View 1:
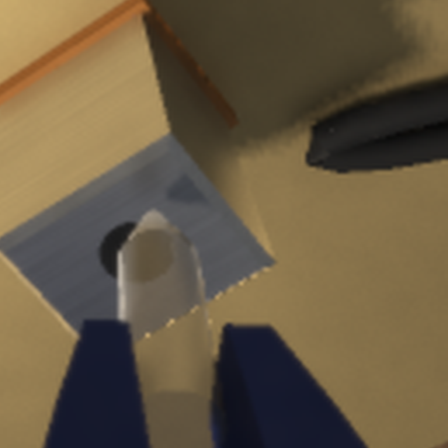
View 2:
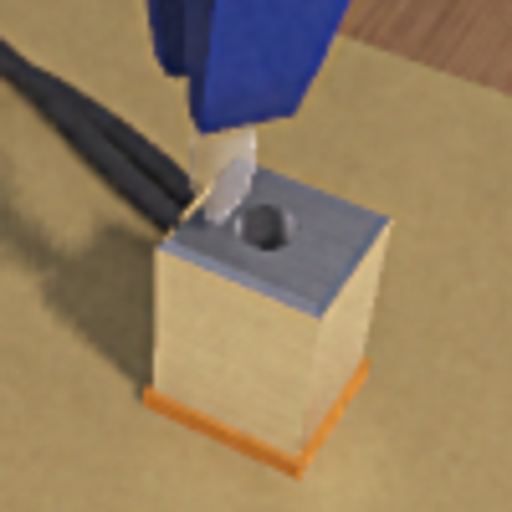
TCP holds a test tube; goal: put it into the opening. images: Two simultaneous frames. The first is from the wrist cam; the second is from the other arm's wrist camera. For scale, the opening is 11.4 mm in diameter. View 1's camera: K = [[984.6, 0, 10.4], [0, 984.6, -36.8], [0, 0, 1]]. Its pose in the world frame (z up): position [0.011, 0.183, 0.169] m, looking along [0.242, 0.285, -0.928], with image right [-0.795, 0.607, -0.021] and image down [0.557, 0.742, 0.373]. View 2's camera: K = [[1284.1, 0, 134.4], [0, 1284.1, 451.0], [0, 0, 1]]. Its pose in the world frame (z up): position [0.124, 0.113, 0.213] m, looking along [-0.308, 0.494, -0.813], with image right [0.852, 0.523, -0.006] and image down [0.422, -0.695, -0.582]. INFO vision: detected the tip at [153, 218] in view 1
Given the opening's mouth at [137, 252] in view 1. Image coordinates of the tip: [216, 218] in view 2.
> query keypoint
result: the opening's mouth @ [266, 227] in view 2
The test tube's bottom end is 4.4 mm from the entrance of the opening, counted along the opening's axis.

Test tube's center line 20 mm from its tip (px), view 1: [164, 316]
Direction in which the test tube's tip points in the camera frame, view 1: [0.07, -0.36, 0.93]
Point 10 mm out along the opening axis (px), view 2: [271, 186]
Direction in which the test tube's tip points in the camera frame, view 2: [0.00, 0.54, 0.84]
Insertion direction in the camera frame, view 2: [0.01, 0.58, 0.81]
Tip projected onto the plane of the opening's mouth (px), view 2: [215, 235]
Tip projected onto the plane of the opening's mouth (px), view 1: [150, 200]
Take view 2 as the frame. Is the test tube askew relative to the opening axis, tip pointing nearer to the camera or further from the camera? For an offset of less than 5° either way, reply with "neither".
neither
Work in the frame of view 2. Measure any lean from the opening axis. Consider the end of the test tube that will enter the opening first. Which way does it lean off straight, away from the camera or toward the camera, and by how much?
Away from the camera, 3°
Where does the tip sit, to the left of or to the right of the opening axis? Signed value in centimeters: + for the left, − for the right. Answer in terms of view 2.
0.90
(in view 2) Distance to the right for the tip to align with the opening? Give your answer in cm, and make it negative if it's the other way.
0.90
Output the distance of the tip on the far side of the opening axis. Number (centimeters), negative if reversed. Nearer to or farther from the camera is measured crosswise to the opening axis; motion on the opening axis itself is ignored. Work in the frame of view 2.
-0.30
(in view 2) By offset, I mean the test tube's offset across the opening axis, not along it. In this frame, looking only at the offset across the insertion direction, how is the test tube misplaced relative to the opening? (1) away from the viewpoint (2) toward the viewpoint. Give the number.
2
